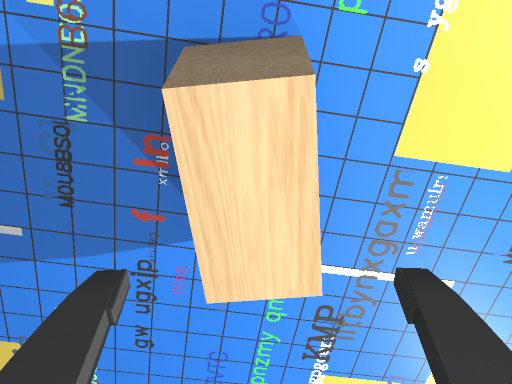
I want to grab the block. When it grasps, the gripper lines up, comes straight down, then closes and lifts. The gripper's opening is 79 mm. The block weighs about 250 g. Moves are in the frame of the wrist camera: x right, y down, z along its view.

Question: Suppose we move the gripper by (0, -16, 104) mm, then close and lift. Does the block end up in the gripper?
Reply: Yes

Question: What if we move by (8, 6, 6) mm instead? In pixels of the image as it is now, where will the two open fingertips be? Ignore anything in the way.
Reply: (158, 290) and (413, 289)

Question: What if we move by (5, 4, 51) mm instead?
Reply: (176, 263) and (369, 262)
